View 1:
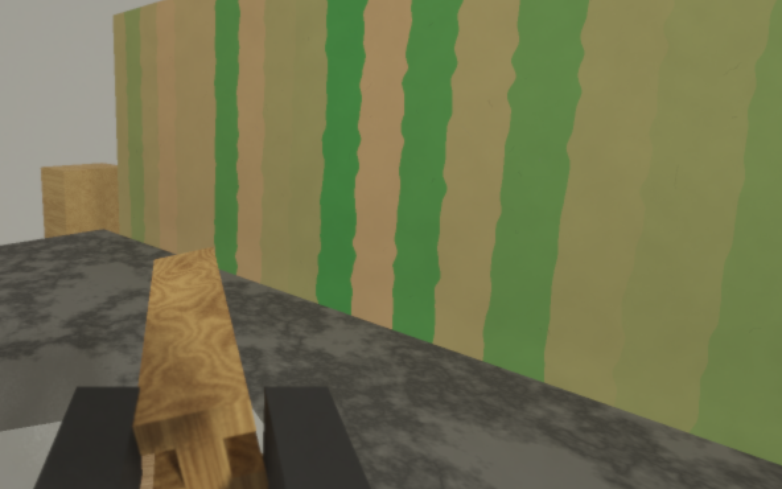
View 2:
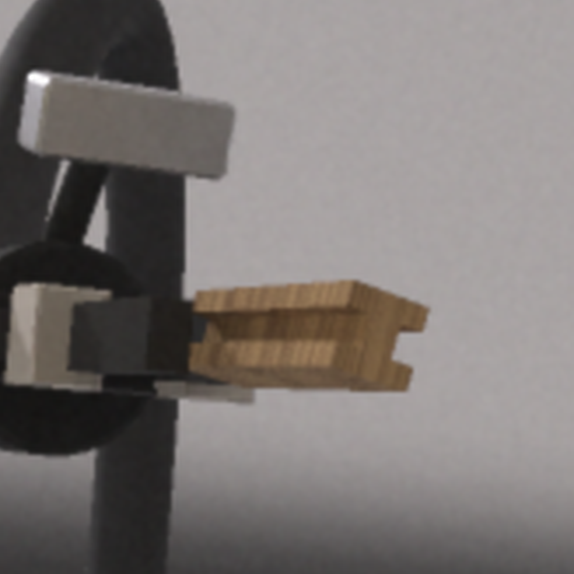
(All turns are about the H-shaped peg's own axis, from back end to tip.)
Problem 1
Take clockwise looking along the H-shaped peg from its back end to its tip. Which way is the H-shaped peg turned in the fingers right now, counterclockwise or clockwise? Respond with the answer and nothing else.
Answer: Counterclockwise
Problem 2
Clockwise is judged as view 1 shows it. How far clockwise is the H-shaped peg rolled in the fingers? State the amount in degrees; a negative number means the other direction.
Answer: -12.1
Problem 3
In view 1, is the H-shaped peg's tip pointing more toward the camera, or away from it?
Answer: Away
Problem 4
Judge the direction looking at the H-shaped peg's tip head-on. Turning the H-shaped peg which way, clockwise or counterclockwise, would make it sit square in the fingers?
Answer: Counterclockwise
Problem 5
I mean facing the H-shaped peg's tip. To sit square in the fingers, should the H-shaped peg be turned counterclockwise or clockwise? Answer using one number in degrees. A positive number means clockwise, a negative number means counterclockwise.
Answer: -12.1
